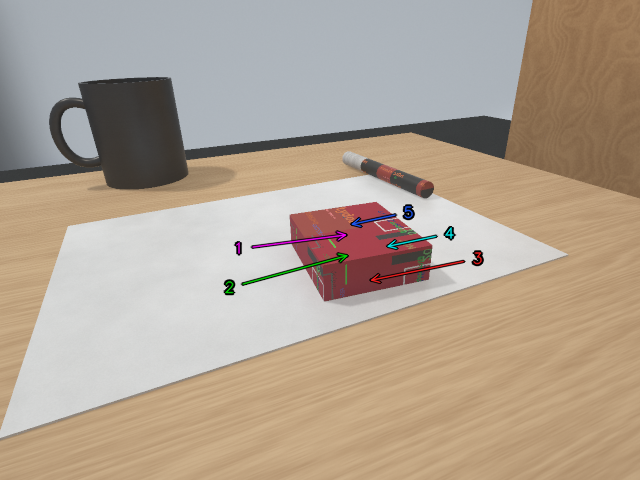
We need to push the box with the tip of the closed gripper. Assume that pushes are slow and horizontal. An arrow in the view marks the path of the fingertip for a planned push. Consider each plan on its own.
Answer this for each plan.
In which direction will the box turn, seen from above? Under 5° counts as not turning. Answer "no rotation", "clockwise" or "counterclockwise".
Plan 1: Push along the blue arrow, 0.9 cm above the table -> counterclockwise
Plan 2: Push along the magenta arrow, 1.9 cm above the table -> no rotation
